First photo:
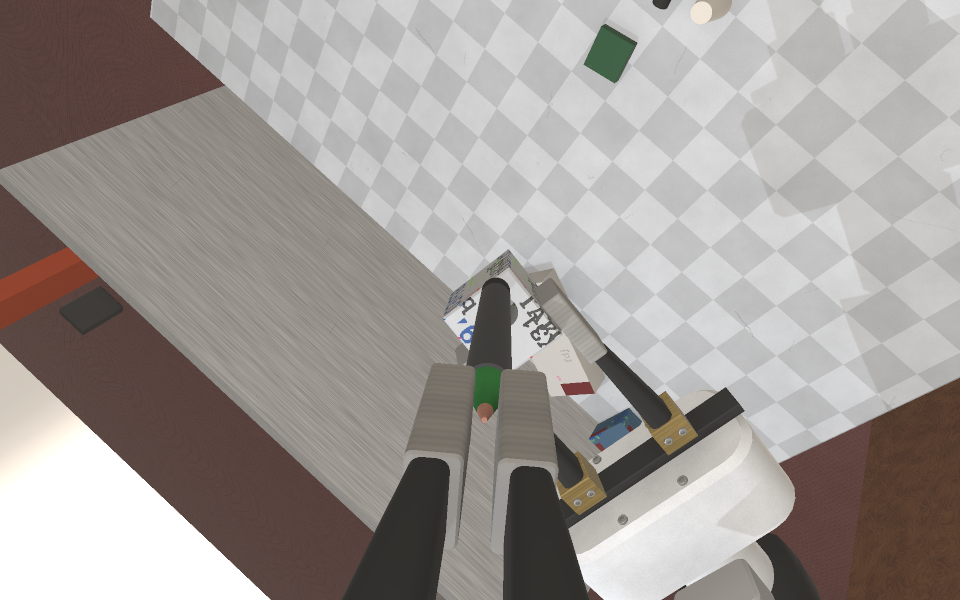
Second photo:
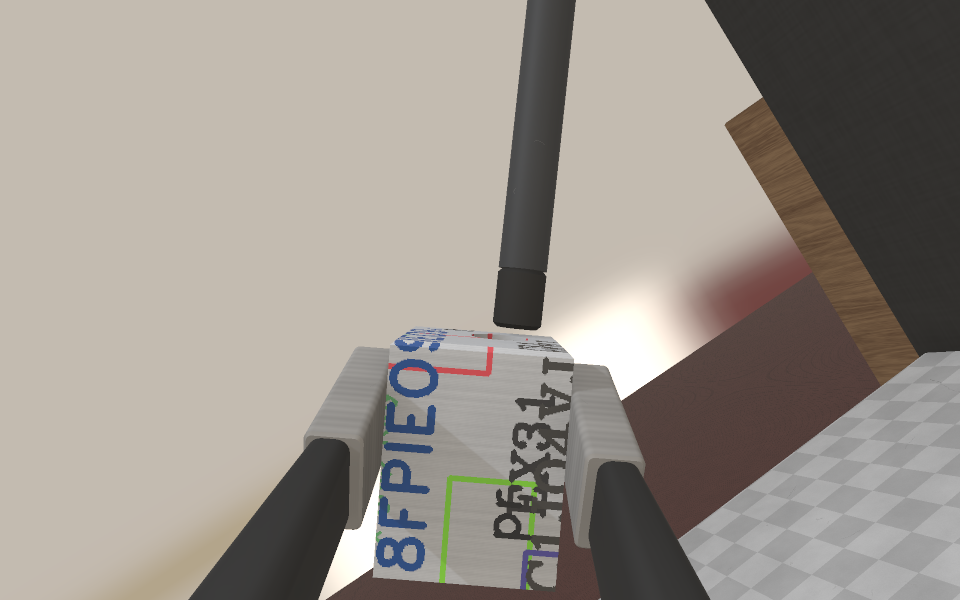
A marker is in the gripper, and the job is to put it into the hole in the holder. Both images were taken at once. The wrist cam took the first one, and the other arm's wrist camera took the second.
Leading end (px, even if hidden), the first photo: (495, 291)
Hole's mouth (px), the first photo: (502, 312)
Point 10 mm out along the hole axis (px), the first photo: (501, 319)
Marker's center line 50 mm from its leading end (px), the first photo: (493, 318)
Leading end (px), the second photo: (516, 328)
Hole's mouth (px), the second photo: (500, 337)
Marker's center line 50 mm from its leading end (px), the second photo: (538, 120)
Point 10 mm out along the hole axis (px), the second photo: (503, 292)
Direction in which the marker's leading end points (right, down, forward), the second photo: [-0.11, 0.99, -0.01]
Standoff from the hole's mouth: 1.7 mm
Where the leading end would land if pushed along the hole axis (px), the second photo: (515, 335)
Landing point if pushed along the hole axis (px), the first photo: (496, 290)
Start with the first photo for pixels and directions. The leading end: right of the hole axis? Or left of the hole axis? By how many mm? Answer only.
Left, 2.6 mm
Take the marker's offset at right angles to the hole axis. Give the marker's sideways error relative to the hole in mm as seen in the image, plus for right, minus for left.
-2.6 mm
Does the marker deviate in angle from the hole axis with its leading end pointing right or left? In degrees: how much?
0°
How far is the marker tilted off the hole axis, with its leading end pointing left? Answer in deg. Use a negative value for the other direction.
0
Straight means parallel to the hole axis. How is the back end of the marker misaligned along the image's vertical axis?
Tilted up
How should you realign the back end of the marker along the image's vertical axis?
Tilt it down
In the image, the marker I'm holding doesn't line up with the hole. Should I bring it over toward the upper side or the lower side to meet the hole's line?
lower
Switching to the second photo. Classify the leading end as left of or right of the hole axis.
Right
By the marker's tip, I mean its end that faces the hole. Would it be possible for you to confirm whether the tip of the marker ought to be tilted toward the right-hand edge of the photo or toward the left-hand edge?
It ought to be tilted toward the right-hand edge.
